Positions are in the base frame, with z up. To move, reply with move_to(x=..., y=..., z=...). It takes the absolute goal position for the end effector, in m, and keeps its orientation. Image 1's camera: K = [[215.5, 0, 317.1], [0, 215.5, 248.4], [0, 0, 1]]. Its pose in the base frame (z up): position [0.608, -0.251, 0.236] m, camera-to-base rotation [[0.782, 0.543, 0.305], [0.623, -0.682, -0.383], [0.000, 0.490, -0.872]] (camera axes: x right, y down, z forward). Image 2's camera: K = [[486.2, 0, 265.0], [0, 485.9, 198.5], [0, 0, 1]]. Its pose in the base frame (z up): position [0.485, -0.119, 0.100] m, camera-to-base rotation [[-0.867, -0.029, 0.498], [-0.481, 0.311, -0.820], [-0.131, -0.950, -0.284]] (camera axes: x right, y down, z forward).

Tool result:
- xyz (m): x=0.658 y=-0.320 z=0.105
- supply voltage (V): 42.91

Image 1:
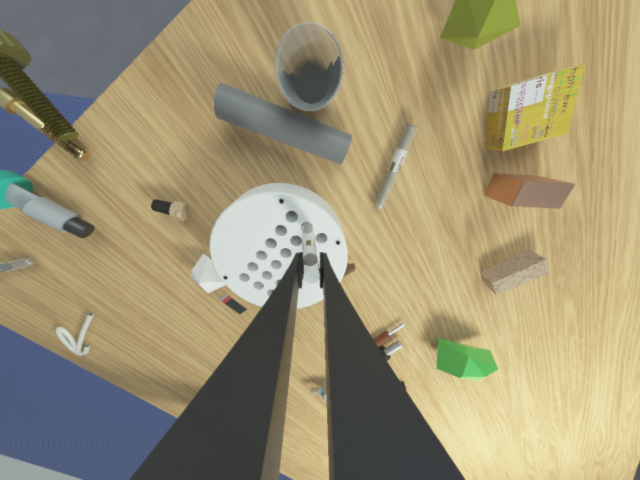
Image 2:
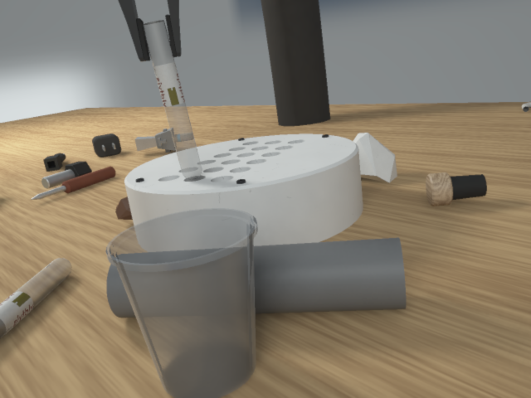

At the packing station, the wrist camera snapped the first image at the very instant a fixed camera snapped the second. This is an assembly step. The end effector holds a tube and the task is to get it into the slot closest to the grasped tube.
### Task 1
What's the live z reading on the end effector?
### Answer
0.105 m
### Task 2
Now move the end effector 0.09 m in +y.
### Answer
move_to(x=0.658, y=-0.230, z=0.105)
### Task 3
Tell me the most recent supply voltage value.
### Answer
42.91 V
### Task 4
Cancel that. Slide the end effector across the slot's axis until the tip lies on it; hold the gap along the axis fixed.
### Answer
move_to(x=0.659, y=-0.322, z=0.105)
